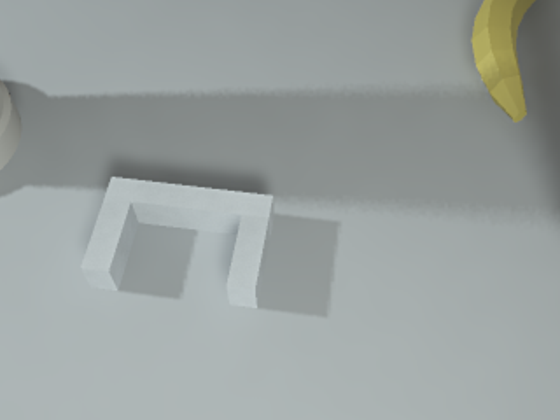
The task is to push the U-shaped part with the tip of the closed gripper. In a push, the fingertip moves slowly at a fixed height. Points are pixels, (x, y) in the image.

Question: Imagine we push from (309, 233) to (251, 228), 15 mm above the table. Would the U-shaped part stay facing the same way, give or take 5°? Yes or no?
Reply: Yes
